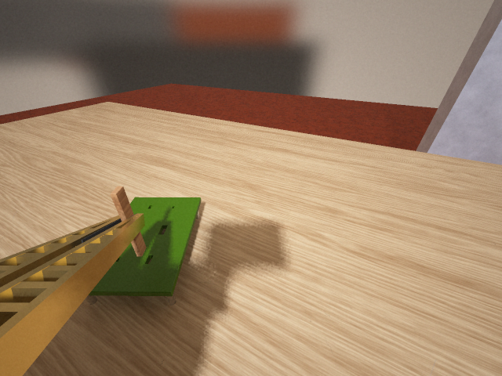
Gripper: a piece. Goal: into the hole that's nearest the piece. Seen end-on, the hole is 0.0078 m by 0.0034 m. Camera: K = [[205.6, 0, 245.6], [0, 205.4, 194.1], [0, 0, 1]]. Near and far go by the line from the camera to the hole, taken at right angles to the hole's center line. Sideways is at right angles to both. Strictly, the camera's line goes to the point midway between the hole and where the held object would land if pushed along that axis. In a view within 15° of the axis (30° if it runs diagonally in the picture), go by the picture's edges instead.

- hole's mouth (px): (149, 259)
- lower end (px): (141, 252)
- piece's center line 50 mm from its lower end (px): (117, 192)
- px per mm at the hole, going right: 1.6
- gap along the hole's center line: 13.4 mm
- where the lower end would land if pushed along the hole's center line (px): (147, 263)

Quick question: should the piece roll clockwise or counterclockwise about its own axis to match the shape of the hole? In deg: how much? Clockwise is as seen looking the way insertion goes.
Can't tell exactly from this view: somewhere between 21 degrees clockwise and 10 degrees counterclockwise. I'd look again from closer, or from another side.

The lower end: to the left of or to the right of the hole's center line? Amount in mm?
left, 2.1 mm

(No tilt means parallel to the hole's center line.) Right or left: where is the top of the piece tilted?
right

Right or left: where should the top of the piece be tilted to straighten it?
left

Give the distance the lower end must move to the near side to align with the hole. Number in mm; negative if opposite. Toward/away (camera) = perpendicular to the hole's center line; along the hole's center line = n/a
-3.1
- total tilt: 2 degrees
